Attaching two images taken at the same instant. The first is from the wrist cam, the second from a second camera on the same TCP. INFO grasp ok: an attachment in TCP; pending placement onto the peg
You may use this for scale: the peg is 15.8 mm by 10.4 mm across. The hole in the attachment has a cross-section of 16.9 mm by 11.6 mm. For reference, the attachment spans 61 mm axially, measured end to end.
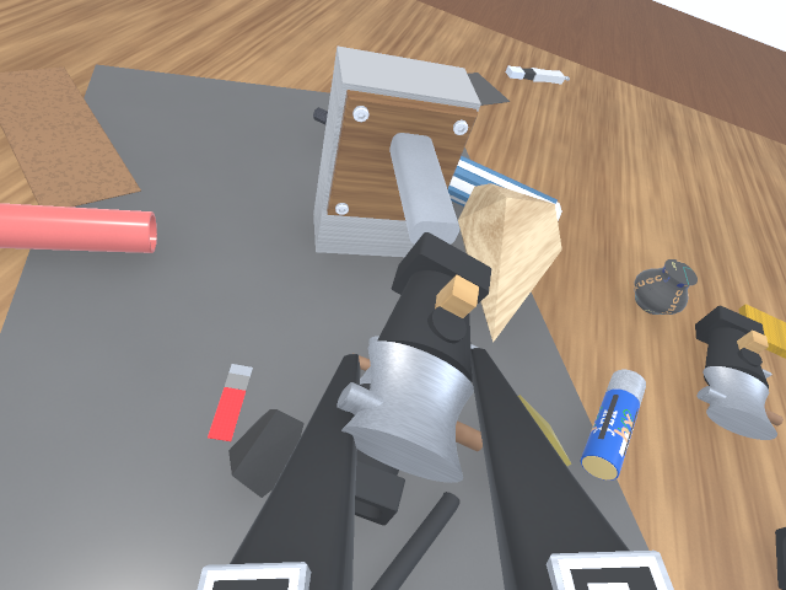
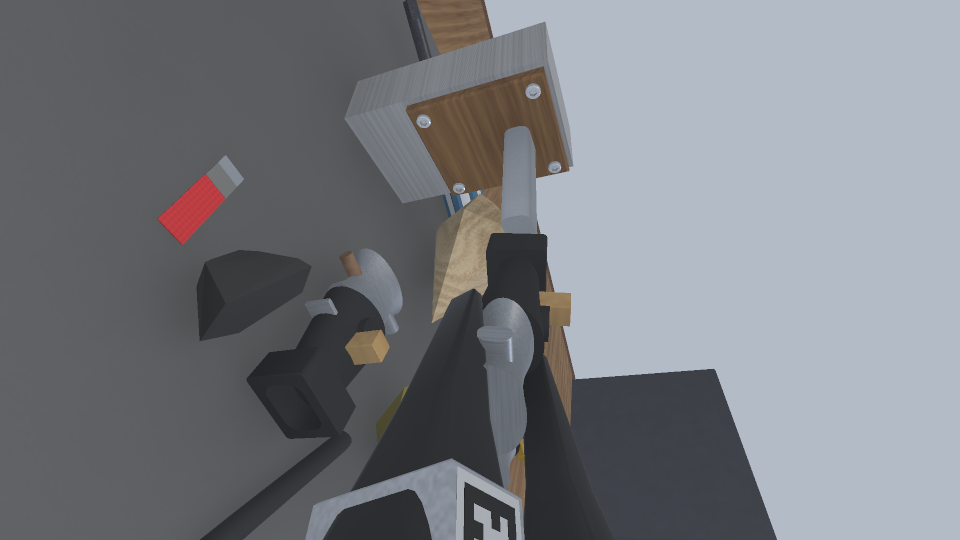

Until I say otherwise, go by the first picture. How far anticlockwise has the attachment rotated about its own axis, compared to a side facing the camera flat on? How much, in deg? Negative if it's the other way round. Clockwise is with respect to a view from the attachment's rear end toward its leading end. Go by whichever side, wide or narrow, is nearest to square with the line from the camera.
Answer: -23
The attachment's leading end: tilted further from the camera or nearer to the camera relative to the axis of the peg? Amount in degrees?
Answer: 11 degrees further
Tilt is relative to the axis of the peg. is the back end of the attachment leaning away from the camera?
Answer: no
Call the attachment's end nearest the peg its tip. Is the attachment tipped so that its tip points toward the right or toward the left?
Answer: Its tip points toward the right.
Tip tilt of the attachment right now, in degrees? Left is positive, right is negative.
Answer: -19°
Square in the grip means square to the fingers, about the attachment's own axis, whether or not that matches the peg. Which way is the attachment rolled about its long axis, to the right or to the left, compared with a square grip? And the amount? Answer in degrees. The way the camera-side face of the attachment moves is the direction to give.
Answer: 31 degrees right
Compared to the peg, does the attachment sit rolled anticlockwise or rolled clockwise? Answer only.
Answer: clockwise
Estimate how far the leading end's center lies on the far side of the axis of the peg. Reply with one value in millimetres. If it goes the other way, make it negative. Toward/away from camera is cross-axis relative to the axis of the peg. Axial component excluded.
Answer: 0
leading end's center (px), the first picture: [443, 267]
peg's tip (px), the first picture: [434, 234]
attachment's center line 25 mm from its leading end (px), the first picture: [430, 329]
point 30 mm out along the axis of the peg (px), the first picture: [455, 308]
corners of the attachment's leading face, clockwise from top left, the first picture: [425, 229], [493, 268], [459, 300], [396, 266]
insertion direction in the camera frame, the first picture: [-0.14, -0.79, 0.60]
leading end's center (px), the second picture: [519, 263]
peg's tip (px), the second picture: [519, 231]
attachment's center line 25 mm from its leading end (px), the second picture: [511, 311]
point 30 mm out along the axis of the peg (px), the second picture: [518, 304]
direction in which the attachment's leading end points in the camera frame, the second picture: [0.16, -0.55, 0.82]
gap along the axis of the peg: 14 mm
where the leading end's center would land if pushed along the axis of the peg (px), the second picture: [519, 230]
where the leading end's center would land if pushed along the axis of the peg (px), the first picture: [434, 234]
